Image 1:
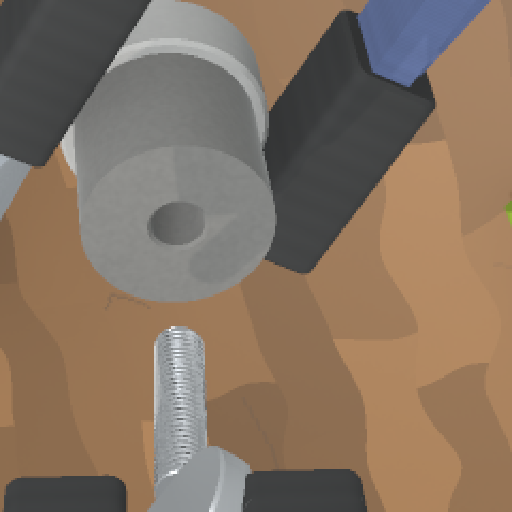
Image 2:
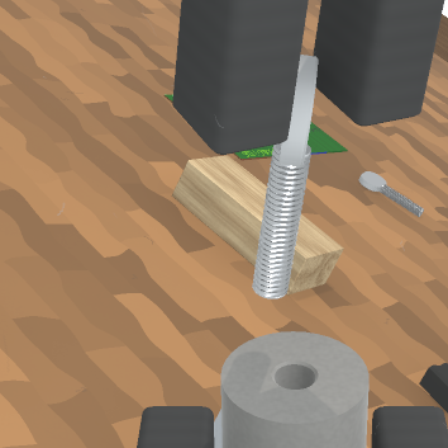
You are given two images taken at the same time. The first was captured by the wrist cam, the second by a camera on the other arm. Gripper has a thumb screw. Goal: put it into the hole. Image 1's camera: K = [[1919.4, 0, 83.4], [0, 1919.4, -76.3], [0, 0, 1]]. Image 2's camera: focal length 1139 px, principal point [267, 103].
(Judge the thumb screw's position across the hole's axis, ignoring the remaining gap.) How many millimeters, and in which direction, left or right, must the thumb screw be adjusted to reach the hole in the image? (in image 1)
2 mm, right

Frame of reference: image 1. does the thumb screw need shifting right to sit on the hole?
yes

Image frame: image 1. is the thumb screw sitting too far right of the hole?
no

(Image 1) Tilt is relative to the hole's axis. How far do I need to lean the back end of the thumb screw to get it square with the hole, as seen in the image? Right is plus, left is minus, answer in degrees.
4°

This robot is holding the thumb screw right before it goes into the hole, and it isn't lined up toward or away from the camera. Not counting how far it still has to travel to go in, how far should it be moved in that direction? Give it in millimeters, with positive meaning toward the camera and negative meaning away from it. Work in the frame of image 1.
+8 mm

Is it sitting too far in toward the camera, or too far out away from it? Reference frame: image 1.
Too far out away from it

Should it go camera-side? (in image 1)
Yes.

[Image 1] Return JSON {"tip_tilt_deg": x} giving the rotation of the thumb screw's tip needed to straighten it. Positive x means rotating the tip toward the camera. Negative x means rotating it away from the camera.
{"tip_tilt_deg": 8}

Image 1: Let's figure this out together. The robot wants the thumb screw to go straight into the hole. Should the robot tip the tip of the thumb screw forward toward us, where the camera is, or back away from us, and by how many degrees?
Forward toward us, 8 degrees.
